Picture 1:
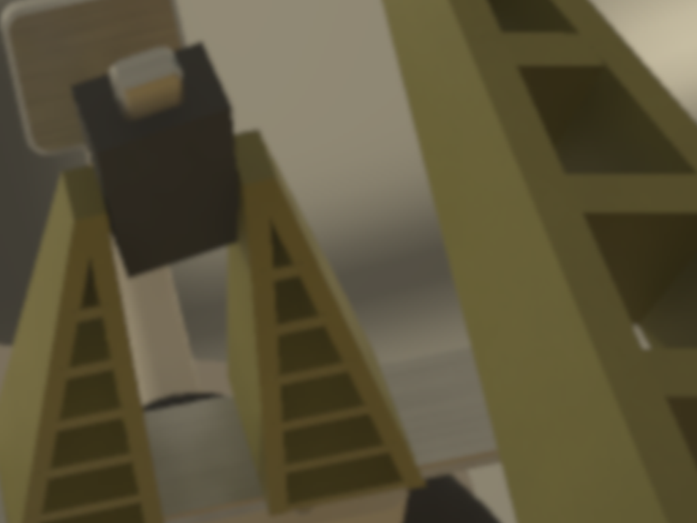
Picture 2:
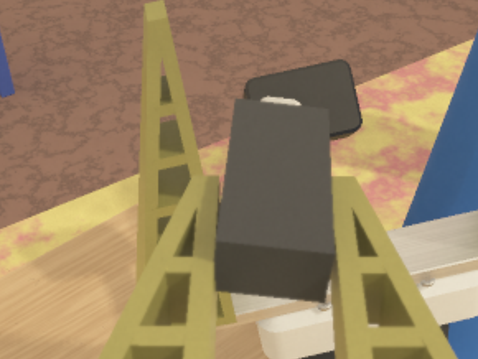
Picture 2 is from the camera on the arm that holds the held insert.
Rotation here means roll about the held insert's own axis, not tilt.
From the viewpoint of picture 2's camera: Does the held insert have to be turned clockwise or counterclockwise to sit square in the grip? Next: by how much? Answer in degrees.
counterclockwise, 6 degrees
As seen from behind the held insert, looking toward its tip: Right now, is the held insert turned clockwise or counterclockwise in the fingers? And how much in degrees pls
clockwise, 6 degrees
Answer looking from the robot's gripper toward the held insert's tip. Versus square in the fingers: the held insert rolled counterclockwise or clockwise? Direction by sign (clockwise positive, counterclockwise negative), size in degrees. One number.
+6
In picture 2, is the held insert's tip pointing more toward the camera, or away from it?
away
